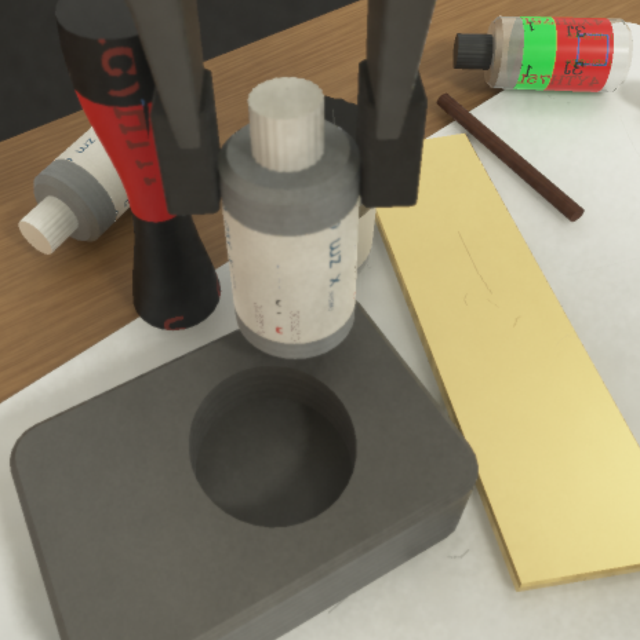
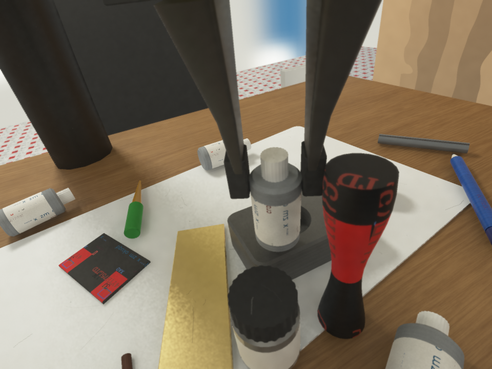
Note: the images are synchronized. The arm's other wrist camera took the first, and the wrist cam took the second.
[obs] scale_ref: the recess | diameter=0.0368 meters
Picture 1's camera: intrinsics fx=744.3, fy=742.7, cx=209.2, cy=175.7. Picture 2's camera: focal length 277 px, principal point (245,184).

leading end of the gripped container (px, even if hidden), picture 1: (294,315)
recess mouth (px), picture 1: (271,440)
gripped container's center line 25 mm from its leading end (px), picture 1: (291,240)
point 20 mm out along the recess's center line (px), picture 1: (269,396)
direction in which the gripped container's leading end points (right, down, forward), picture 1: [0.10, 0.76, 0.64]
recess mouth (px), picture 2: (285,218)
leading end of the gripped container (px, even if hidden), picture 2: (277,235)
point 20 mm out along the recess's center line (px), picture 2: (284,196)
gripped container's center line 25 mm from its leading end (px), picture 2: (276,207)
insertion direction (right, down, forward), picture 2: [0.12, 0.82, 0.56]
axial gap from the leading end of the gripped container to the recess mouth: 9.3 mm
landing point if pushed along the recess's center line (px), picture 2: (278,245)
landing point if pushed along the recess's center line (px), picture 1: (294,336)
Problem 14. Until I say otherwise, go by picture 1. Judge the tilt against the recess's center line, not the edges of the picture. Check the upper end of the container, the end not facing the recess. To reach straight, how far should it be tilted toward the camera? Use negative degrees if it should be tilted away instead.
6°
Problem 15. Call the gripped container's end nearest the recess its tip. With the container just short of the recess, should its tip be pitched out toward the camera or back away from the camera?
Back away from the camera
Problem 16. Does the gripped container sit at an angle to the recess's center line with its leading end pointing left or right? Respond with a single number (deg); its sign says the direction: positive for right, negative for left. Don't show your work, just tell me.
1
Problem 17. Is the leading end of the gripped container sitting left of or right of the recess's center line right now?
right
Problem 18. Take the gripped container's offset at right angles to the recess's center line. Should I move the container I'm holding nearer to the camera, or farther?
I should move it nearer.
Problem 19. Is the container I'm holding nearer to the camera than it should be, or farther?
It's farther than it should be.
